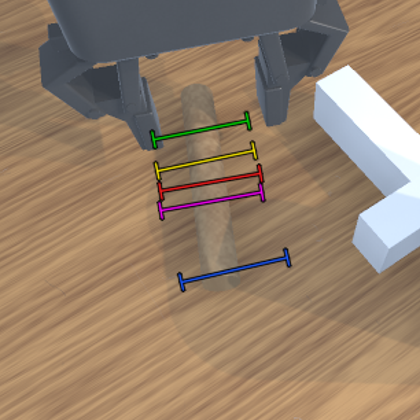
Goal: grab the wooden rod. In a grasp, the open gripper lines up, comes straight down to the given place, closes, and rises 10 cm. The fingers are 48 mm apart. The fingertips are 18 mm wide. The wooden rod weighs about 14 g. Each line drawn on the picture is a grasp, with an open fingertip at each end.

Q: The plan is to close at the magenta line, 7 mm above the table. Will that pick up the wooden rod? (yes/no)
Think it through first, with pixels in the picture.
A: Open fingertips: (160, 210) and (261, 192)
Way in: clear.
The fingers overlap it by 9 mm from their tips.
Width at the pads: 16 mm
Once gripped, the pads press on it head-on.
Weight: about 14 g
Center of mass: (208, 181), 11 mm horizontally from the middle of where it's gripped
The pads can hold that.
Answer: yes
